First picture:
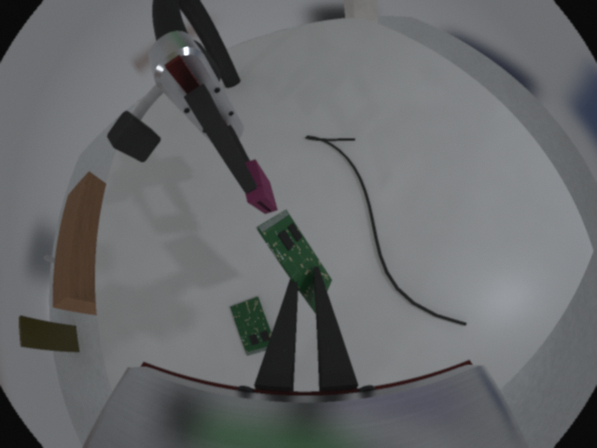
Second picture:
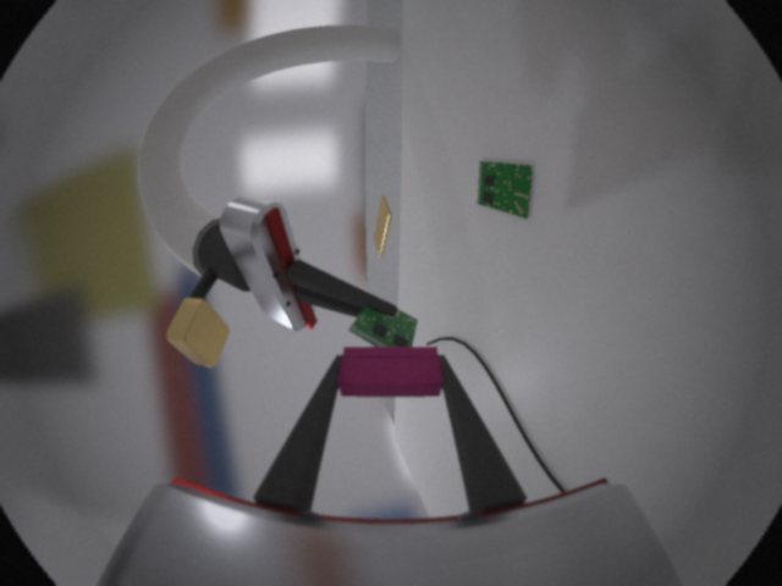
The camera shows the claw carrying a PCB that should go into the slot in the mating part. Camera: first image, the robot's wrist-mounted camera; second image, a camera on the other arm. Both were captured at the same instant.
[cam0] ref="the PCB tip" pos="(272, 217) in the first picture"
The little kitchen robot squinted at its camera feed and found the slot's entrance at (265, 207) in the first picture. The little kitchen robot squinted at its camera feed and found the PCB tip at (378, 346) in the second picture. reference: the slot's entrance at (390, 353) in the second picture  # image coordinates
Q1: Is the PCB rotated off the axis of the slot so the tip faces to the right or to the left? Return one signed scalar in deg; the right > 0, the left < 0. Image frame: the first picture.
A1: -18
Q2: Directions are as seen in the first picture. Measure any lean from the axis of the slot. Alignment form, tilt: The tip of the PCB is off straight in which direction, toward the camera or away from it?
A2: The tip is off straight by 8° toward the camera.
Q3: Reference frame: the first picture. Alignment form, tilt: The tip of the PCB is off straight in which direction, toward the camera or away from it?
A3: The tip is off straight by 8° toward the camera.
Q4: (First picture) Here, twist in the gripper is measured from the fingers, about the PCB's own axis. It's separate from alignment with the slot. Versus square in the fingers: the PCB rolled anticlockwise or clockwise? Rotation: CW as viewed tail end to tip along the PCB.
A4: Anticlockwise
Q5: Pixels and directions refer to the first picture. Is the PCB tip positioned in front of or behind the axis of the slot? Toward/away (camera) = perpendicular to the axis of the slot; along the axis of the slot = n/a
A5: In front
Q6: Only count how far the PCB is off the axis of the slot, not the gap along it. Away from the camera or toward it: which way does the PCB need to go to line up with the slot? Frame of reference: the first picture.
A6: away
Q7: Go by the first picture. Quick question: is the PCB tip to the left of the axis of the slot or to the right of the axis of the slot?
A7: Right
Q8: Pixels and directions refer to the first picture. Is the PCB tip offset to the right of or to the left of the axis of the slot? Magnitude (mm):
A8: 3.0 mm right
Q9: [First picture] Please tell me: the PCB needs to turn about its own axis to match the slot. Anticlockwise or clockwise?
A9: Clockwise
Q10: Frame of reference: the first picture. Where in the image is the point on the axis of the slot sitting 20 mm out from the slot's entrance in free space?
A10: (273, 237)
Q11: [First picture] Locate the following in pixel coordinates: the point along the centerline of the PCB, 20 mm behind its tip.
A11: (290, 244)
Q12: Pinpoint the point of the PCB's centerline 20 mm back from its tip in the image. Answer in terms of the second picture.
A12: (385, 331)
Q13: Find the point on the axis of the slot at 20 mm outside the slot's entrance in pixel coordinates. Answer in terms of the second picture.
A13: (390, 327)
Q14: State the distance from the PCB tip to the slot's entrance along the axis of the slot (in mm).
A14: 8.8
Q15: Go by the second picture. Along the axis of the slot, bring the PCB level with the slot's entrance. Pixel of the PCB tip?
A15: (377, 358)
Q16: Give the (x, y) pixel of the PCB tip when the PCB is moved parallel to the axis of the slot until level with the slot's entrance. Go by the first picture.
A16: (269, 203)
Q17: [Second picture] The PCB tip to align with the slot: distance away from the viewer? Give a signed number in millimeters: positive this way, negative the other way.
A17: -4.2
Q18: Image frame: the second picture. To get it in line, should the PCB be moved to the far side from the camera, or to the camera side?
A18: To the camera side, 4.2 mm.
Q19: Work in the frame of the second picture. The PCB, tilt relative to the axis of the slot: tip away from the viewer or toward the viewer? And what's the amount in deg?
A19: 16° toward
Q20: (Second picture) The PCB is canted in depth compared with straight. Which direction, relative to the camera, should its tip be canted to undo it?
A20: Away from the camera
